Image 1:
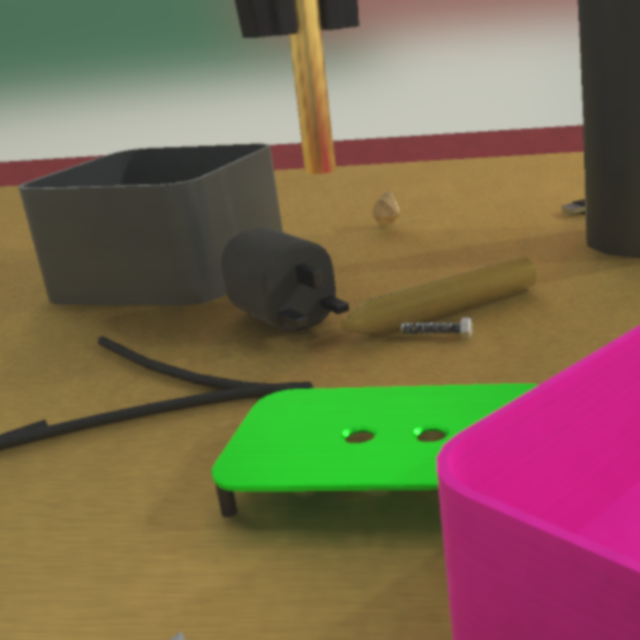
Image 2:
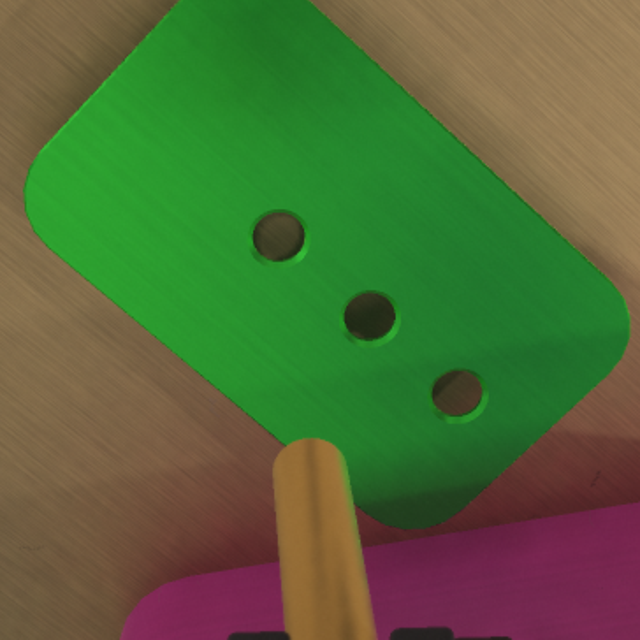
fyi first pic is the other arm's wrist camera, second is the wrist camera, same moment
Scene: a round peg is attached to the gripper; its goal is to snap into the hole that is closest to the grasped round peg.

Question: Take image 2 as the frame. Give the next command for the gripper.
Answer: Swing the round peg's rear end 2° toward the camera, pivoting on its tip. Shift the round peg 2.3 mm away from the camera. Then guide it straight in.
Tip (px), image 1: x=320, y=170
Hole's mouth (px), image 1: x=359, y=434
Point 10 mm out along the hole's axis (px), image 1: x=355, y=406
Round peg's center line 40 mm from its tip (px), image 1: x=303, y=21
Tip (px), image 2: x=309, y=471
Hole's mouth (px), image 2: x=279, y=239
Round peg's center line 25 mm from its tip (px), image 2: x=327, y=611
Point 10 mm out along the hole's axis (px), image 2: x=281, y=259
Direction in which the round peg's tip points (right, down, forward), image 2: [-0.02, -0.29, 0.96]
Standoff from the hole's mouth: 84.7 mm
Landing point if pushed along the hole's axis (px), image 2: x=278, y=227
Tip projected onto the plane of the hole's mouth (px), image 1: x=355, y=432
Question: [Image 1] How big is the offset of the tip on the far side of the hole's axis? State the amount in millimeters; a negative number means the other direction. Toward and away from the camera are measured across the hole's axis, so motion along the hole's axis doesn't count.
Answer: +2.0
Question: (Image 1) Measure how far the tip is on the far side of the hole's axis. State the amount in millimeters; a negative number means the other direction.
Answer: +2.0
